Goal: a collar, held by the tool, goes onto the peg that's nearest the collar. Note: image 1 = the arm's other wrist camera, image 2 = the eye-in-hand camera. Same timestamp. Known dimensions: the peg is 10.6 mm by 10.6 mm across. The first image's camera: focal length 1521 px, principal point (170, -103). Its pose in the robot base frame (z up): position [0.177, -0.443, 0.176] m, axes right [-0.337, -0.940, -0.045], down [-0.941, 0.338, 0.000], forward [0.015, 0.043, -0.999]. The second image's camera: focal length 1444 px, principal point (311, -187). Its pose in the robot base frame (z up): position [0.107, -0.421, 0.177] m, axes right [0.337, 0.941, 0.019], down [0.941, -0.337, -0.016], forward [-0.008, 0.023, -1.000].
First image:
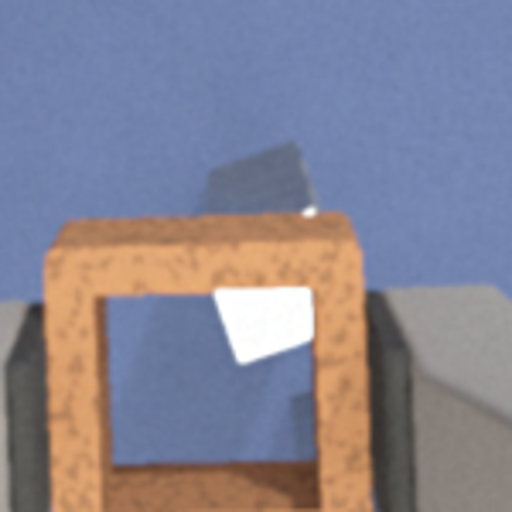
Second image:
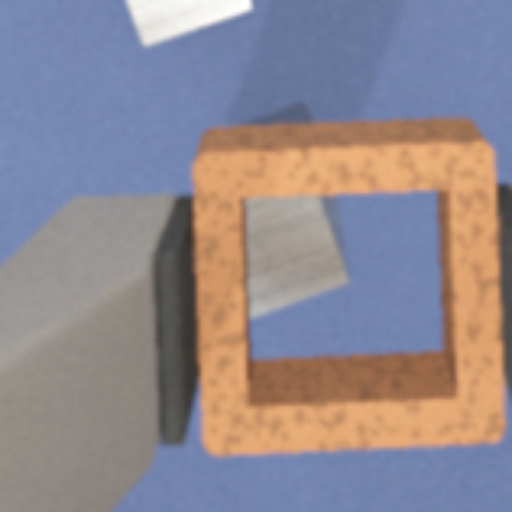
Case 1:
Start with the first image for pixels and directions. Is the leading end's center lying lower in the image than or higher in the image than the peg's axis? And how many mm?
2.8 mm lower
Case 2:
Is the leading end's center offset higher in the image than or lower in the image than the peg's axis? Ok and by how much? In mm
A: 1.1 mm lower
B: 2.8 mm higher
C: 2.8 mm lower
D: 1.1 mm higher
C
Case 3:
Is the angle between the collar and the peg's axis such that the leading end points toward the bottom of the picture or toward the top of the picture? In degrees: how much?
0.0°
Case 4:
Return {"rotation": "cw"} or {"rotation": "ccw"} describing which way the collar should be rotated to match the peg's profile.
{"rotation": "ccw"}
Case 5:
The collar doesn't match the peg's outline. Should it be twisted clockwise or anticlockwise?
anticlockwise
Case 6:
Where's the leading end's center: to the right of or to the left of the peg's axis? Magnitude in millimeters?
5.7 mm left
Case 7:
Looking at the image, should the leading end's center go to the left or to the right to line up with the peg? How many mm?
5.7 mm right
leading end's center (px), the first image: (210, 360)
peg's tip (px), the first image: (276, 285)
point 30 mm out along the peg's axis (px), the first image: (287, 396)
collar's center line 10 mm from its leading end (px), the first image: (207, 401)
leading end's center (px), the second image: (343, 259)
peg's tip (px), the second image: (277, 248)
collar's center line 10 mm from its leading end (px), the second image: (348, 296)
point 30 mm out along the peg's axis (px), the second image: (275, 366)
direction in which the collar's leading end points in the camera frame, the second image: [-0.02, 0.02, 1.00]
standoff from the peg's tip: 13.0 mm
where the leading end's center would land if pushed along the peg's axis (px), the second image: (337, 218)
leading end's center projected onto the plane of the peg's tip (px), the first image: (213, 316)
